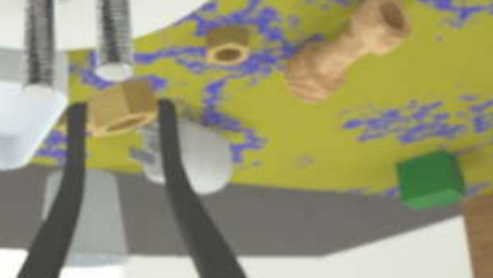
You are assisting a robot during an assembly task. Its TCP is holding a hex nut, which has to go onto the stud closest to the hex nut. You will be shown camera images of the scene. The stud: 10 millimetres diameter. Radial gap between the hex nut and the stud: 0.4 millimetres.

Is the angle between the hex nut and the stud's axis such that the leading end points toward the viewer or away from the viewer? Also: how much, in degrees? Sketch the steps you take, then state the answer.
Leading end at (115, 92)
10 mm back along its center line: (128, 130)
If it were straight, that would be at (117, 129)
The difference has a component of 2.7 px away from the viewer
At about 1.52 px/mm, that's 2.7 / 1.52 = 1.8 mm
Its rear end leans asin(1.8 / 10) = 10° that way, so its leading end points toward the viewer
Final answer: toward, 10°

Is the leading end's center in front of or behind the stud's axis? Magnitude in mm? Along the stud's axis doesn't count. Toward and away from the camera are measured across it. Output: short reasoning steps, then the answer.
Leading end at (115, 92), stud at (115, 73)
Gap along the axis ≈ 7.4 mm
Pushed straight on, it lands at (114, 66)
Its miss has a component of 7.3 px toward the viewer
Scale that way ≈ 1.81 px/mm
Offset = 7.3 / 1.81 = 4.0 mm
Final answer: in front, 4.0 mm

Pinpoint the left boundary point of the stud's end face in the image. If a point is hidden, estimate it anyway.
(97, 74)

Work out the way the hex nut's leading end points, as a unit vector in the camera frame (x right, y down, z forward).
[-0.31, -0.94, 0.16]

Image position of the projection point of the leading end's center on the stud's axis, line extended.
(116, 99)
